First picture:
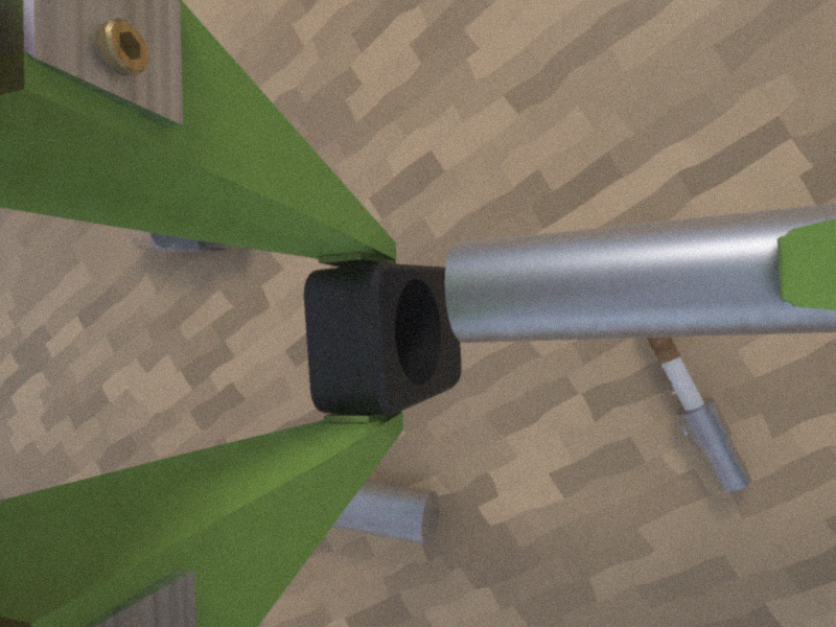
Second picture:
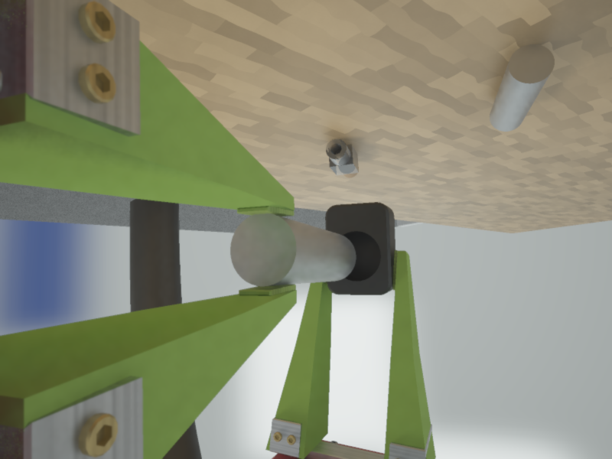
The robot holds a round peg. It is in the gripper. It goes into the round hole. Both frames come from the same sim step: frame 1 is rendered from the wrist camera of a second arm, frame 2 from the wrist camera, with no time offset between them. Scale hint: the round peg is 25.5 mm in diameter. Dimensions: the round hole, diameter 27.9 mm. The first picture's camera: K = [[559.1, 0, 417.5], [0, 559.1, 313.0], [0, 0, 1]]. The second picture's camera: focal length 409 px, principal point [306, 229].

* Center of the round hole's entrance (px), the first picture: [419, 331]
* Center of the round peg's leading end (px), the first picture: [462, 292]
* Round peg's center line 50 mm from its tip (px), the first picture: [680, 278]
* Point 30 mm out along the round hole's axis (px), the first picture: [532, 327]
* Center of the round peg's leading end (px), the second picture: [332, 257]
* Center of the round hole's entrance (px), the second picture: [355, 256]
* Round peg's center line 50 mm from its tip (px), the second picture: [298, 253]
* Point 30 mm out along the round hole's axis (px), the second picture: [341, 256]
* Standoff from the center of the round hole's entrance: 12.7 mm
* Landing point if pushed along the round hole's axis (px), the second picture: [339, 256]
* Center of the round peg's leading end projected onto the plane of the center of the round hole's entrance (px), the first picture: [417, 295]
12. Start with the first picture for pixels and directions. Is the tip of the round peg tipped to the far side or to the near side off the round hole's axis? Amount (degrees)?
Near side, 3 deg
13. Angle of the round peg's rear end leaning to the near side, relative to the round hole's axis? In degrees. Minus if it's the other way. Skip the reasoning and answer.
-3
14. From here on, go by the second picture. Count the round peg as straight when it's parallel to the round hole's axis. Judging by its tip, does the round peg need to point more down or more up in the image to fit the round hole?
up
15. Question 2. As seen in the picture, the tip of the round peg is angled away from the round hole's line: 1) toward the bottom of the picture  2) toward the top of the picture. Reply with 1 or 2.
1
